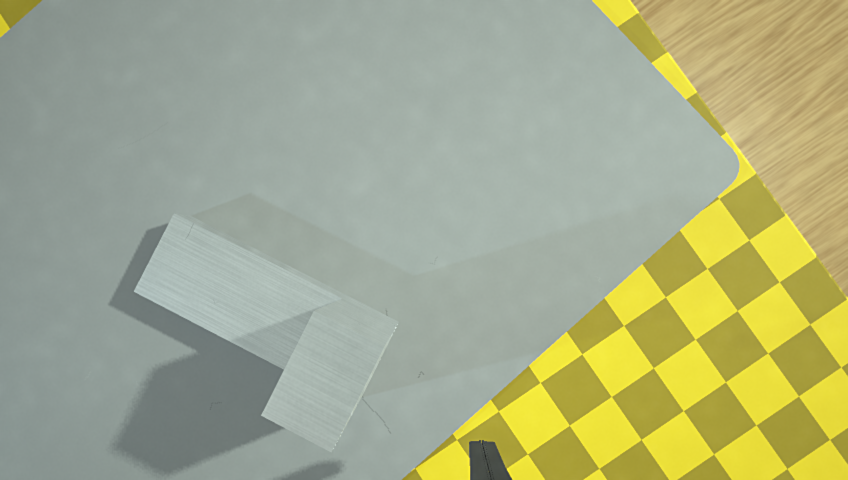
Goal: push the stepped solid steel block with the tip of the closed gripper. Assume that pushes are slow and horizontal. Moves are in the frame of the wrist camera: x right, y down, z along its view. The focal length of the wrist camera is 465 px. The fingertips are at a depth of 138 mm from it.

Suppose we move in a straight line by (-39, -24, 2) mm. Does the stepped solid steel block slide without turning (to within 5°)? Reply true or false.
true

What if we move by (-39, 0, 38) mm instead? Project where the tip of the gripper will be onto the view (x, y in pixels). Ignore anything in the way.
(365, 402)

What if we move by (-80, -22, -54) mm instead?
(75, 454)

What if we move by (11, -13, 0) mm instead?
(518, 402)

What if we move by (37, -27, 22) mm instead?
(579, 340)

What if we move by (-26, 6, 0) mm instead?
(395, 465)
